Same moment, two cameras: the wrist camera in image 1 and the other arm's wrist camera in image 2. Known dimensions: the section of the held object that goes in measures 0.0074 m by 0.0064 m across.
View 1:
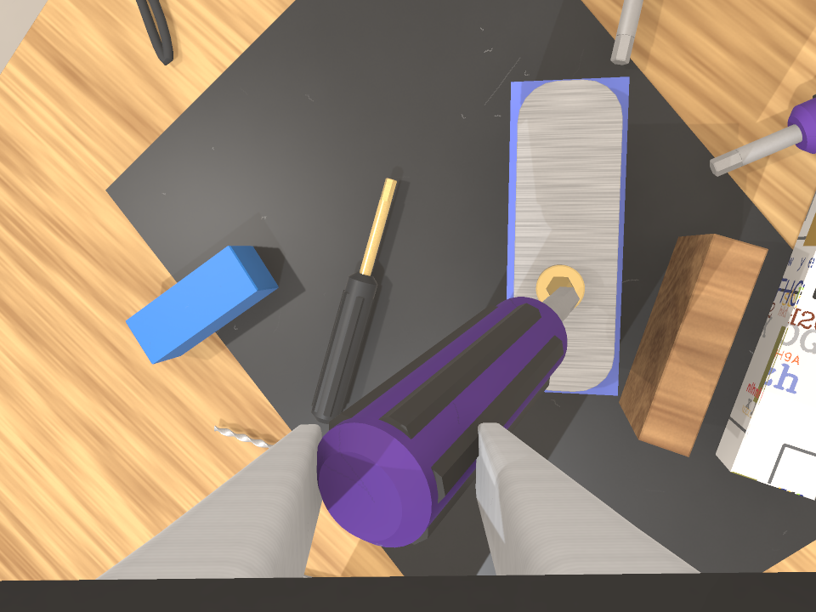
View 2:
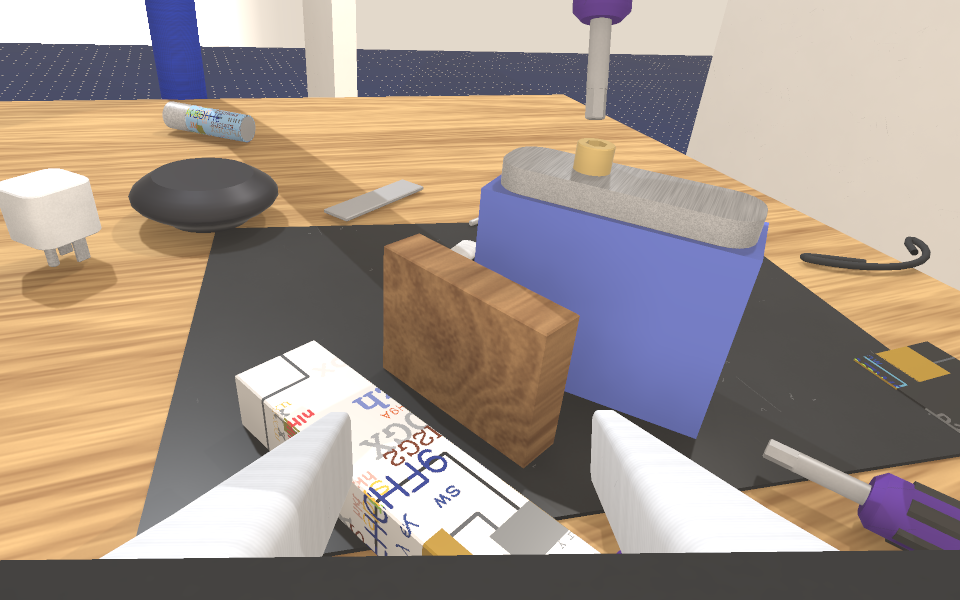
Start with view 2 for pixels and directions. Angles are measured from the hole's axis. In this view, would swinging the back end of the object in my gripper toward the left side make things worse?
Yes
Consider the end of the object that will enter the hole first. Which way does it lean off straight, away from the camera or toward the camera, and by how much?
Toward the camera, 20°
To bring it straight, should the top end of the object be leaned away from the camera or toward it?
Lean it 20 degrees toward the camera.
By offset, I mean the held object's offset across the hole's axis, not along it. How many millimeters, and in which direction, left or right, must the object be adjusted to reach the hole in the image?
2.2 mm, right
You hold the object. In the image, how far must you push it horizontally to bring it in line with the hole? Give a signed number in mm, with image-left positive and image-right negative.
-2.2 mm
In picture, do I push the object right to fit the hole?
Yes
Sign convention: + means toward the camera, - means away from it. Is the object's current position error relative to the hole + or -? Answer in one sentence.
The error is +.
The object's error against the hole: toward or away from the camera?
Toward
